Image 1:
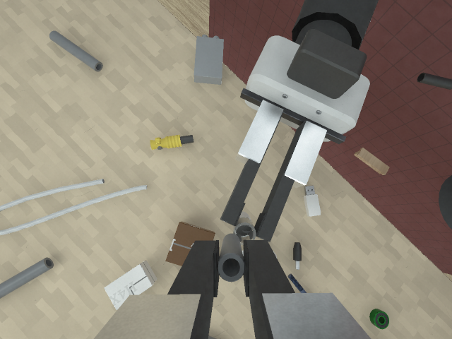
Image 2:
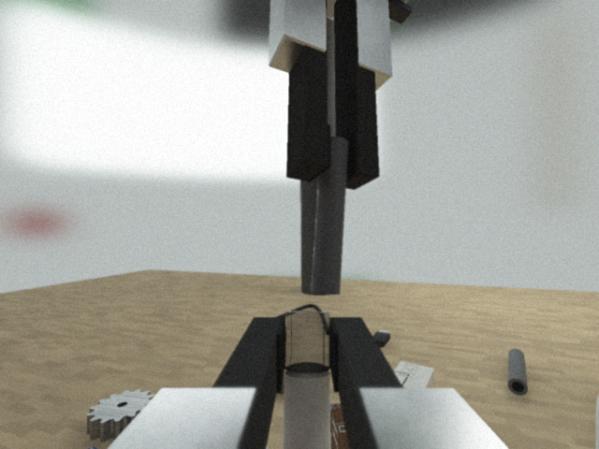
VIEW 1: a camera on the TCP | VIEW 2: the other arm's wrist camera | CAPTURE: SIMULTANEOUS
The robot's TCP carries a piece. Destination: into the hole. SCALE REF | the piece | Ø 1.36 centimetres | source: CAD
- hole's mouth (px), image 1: (244, 233)
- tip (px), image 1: (231, 242)
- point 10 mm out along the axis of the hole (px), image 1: (245, 237)
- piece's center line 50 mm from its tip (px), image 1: (231, 256)
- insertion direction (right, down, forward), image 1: [-0.01, 0.00, 1.00]
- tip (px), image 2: (325, 292)
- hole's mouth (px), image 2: (307, 311)
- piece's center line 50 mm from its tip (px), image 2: (331, 187)
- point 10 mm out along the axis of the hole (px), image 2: (308, 288)
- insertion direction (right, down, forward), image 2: [-0.01, 0.98, -0.21]
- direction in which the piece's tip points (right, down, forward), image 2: [-0.07, 0.99, -0.10]
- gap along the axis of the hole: 8 mm
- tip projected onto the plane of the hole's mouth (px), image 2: (325, 310)
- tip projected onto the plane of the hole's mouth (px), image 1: (231, 239)

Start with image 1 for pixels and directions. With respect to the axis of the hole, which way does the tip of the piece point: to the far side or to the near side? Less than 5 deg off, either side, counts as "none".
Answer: far side

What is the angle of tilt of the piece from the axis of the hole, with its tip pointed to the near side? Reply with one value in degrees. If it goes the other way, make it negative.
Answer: -7.4

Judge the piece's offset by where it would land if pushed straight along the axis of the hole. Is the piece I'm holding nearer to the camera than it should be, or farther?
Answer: It's farther than it should be.

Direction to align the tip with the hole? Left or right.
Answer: right

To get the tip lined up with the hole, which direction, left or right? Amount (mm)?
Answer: right, 11 mm
